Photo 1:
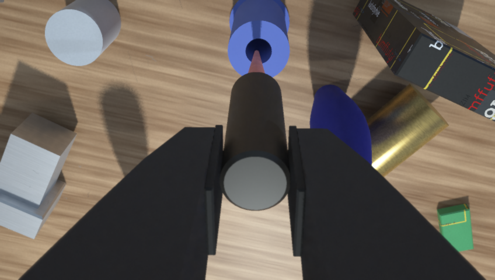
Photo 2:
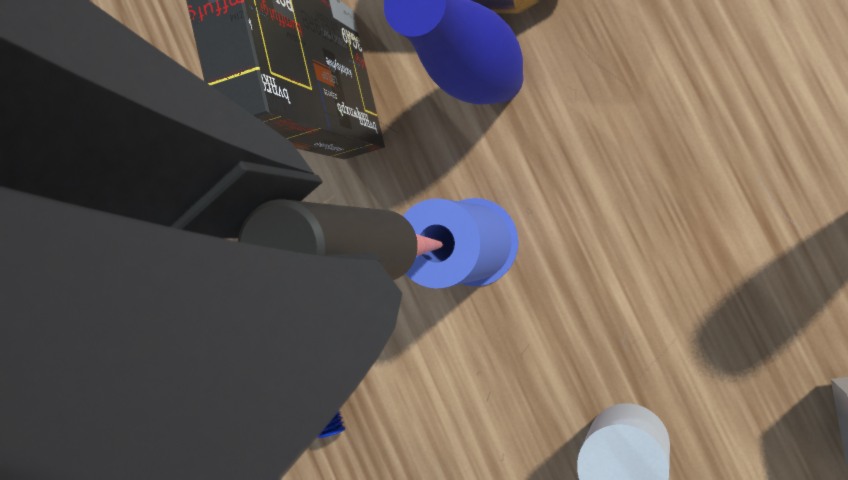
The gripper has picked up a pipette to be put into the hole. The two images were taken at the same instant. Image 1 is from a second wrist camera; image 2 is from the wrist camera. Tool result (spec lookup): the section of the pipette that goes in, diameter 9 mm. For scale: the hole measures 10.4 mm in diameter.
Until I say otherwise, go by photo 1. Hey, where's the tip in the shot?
(256, 52)
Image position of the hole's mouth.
(258, 51)
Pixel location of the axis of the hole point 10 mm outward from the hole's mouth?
(258, 59)
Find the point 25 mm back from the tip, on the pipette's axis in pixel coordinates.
(256, 74)
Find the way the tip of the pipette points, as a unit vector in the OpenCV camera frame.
[0.02, -0.46, 0.89]
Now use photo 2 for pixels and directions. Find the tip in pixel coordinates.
(439, 244)
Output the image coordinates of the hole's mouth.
(436, 243)
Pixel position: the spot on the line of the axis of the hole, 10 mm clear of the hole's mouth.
(425, 243)
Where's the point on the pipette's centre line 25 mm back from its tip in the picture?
(411, 245)
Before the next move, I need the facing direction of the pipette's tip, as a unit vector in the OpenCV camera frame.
[0.29, 0.00, 0.96]
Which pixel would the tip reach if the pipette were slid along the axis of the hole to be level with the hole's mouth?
(439, 244)
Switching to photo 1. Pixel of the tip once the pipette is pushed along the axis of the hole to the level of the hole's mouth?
(256, 52)
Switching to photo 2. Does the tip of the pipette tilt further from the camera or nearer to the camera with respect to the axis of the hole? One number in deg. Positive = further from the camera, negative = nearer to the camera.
-0.3
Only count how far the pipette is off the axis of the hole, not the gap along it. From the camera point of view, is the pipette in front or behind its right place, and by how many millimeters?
In front, 1 mm
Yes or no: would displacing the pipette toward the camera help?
No
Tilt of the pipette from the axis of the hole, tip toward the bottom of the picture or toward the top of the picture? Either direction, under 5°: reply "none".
none
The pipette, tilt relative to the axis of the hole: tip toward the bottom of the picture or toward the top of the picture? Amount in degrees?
0.3° down
